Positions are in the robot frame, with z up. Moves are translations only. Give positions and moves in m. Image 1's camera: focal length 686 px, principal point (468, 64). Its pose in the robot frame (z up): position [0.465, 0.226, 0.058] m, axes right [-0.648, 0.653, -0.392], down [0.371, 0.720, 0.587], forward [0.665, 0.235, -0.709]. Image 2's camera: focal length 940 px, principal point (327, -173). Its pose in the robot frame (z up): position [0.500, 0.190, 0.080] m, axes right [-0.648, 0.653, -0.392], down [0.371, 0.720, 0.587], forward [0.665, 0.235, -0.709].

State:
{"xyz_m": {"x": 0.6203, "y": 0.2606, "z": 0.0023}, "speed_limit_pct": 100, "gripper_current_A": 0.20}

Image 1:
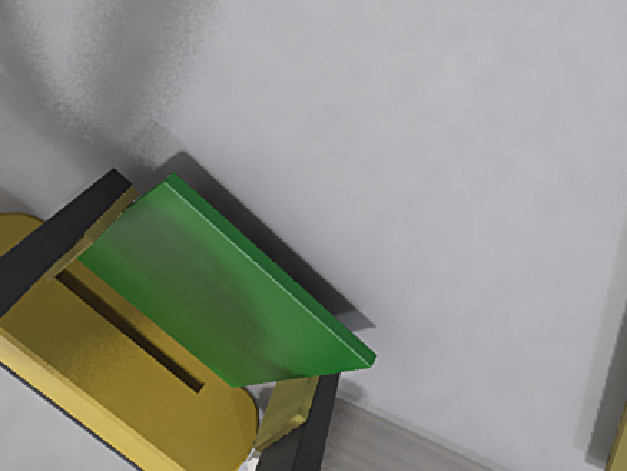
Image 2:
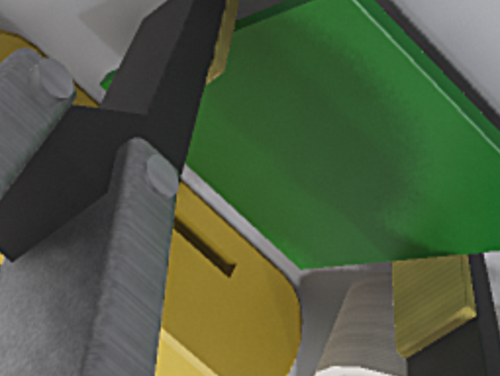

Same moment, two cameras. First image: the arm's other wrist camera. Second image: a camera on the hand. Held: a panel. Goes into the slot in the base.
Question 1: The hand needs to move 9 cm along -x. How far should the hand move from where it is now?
{"x": -0.0900, "y": 0.0000, "z": 0.0000}
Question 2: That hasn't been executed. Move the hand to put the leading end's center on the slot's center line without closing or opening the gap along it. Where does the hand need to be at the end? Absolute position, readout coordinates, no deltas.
{"x": 0.6203, "y": 0.2606, "z": 0.0023}
